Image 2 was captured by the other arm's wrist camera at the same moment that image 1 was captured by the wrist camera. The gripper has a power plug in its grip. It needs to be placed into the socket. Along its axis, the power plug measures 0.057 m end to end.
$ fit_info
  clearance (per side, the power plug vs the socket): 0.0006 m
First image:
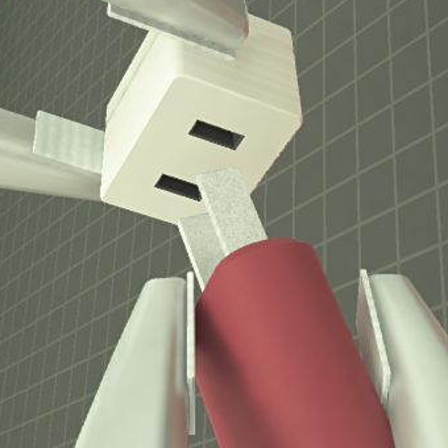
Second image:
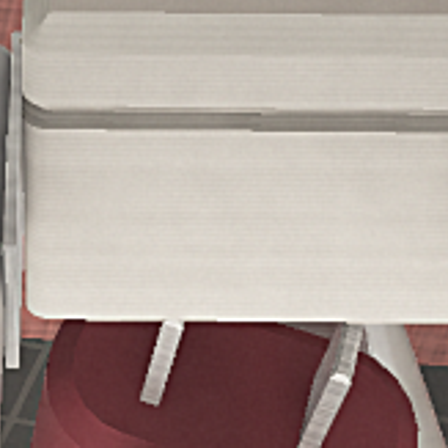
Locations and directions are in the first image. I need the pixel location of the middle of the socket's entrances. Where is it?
[198, 162]

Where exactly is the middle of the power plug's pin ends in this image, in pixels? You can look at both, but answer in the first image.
[206, 194]

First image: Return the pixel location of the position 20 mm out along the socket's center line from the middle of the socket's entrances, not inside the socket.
[200, 259]

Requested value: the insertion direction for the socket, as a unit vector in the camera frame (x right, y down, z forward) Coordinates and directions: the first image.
[-0.03, -0.67, 0.74]

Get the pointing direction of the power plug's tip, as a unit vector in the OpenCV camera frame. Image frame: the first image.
[-0.33, -0.81, 0.49]

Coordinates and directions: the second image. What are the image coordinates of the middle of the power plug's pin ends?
[267, 313]

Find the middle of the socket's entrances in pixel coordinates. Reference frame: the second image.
[241, 217]

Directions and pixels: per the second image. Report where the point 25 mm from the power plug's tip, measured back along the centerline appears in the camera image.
[218, 439]

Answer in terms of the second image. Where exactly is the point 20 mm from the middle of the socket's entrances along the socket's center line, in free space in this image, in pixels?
[232, 422]

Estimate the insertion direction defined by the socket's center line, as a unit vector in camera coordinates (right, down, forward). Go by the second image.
[0.00, -0.88, -0.48]

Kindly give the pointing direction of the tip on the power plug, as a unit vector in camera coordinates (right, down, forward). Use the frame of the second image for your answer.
[0.10, -0.61, -0.79]

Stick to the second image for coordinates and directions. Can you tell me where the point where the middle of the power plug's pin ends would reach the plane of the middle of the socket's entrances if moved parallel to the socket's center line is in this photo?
[272, 217]

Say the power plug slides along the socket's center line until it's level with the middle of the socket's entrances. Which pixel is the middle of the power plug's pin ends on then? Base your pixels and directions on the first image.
[204, 152]

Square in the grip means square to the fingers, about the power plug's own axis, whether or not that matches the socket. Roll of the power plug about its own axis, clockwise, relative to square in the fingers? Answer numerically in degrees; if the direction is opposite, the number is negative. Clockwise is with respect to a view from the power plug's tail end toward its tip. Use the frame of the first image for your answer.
14

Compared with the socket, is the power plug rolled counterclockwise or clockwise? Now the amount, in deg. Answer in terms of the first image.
counterclockwise, 15°

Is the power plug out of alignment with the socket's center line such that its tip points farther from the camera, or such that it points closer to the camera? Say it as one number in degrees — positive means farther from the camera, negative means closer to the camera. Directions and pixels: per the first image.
-17

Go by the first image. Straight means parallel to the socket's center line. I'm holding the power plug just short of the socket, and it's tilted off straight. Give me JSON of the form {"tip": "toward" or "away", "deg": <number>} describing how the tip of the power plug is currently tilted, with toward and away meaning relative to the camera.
{"tip": "toward", "deg": 17}

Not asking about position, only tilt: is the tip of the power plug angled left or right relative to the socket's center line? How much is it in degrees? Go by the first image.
left, 18°

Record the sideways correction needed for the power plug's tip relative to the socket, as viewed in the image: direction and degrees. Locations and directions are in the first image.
Right, 18°

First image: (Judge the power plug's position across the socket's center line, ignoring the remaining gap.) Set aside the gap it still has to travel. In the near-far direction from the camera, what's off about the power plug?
It's too near the camera.

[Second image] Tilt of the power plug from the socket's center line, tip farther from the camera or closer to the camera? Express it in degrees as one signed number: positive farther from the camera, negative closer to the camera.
-23

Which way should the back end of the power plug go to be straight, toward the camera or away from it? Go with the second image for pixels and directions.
Toward the camera, by 23°.
